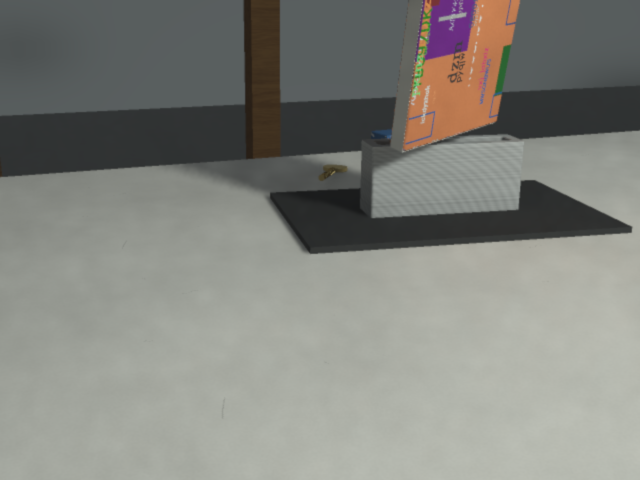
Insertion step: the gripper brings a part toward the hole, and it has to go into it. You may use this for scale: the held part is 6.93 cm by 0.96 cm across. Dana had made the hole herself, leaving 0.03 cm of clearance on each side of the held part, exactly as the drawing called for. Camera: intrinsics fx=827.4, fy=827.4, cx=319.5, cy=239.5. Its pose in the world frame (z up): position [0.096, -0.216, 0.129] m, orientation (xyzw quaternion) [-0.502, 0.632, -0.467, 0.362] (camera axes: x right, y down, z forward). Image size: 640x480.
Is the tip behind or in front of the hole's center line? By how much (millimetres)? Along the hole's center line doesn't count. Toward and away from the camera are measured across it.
Can't tell exactly from this view: probably between 20.0 mm in front and 8.0 mm in front. I'd look again from closer, or from another side.
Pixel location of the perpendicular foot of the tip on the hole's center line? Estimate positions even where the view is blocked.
(443, 128)
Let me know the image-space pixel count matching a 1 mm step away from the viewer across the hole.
0.4
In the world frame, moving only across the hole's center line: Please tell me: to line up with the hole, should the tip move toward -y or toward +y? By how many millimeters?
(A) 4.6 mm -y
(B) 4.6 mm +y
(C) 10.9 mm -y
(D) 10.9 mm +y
A
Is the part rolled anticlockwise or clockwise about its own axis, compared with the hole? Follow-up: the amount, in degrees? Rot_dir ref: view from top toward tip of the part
anticlockwise, 29°
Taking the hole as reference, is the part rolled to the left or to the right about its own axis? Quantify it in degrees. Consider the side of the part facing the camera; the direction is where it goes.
right, 29°
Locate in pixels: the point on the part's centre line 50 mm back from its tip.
(462, 31)
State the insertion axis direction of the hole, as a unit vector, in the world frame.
[0.00, 0.00, -1.00]
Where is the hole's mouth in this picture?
(443, 140)
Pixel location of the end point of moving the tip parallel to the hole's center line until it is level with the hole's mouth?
(444, 145)
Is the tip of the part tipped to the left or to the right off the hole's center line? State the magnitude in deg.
left, 6°
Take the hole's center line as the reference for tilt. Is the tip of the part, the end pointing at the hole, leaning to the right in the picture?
No
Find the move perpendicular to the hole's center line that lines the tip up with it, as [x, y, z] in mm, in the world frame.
[13.7, -4.6, 0.0]
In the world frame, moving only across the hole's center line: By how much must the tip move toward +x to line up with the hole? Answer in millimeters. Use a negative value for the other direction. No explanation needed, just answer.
13.7
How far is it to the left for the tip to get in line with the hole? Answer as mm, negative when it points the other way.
1.0
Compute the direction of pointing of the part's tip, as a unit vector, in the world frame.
[0.22, 0.01, -0.97]
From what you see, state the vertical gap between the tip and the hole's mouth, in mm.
5.9 mm
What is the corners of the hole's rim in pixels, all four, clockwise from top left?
(373, 140), (502, 136), (511, 140), (379, 144)
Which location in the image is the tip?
(445, 133)
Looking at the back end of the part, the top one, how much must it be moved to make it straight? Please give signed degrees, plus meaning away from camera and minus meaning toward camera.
+12°
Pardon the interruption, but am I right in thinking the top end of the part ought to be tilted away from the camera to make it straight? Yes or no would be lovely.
Yes
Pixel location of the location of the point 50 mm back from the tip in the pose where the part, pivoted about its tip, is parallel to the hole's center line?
(451, 27)
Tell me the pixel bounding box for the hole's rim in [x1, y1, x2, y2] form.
[373, 136, 511, 144]
